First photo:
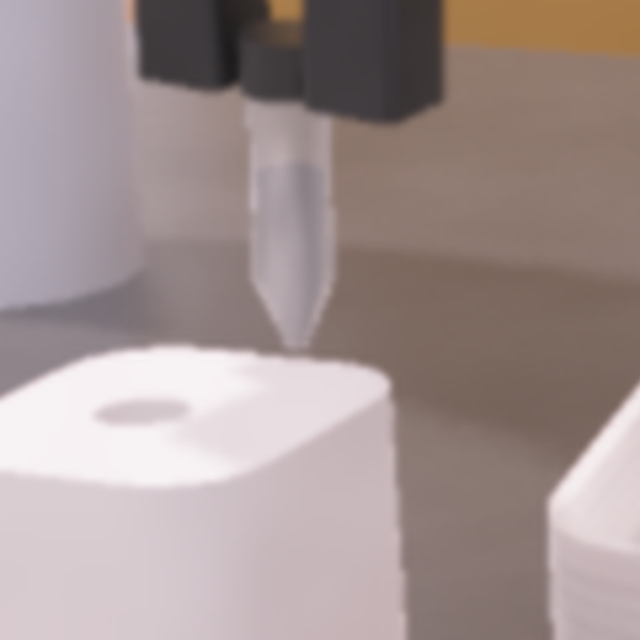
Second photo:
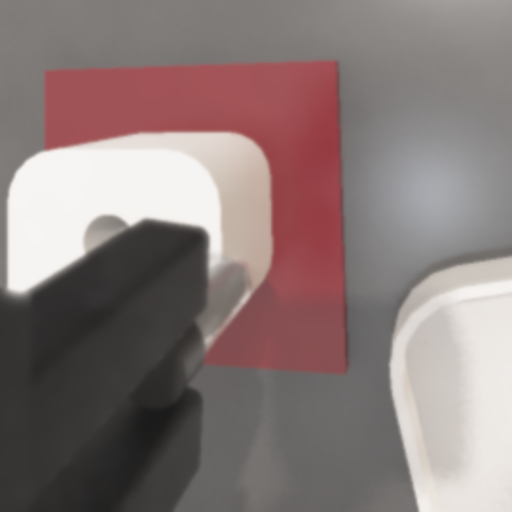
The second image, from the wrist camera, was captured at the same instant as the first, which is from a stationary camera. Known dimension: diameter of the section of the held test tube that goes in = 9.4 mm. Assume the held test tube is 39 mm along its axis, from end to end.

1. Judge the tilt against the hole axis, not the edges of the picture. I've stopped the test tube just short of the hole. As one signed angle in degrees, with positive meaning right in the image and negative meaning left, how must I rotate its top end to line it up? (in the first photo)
-2°

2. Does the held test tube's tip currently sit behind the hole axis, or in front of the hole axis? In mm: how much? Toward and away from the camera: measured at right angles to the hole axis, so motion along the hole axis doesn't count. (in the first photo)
Behind, 21.9 mm

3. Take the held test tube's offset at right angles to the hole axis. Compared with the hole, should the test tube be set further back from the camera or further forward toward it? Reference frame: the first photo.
Further forward

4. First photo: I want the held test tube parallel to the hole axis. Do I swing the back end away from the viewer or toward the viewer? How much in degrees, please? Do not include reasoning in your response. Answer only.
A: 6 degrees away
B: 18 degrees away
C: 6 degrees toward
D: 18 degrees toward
A

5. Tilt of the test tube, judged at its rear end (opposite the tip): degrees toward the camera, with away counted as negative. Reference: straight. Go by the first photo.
6°

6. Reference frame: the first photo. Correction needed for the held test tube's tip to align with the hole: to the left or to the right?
Left

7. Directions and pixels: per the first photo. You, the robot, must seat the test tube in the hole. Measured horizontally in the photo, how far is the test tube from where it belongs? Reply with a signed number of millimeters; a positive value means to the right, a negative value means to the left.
+18.3 mm
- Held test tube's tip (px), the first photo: (295, 345)
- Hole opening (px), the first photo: (142, 411)
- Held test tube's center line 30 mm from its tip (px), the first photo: (289, 106)
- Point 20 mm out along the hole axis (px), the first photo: (128, 240)
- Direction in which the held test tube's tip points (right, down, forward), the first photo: [0.05, 0.93, 0.37]
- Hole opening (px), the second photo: (108, 242)
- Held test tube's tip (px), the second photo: (242, 266)
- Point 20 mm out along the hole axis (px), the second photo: (55, 270)
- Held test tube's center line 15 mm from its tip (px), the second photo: (213, 297)
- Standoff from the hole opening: 0.3 mm
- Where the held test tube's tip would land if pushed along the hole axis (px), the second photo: (242, 265)
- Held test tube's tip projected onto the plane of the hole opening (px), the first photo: (295, 348)

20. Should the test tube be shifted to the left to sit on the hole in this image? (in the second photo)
Yes
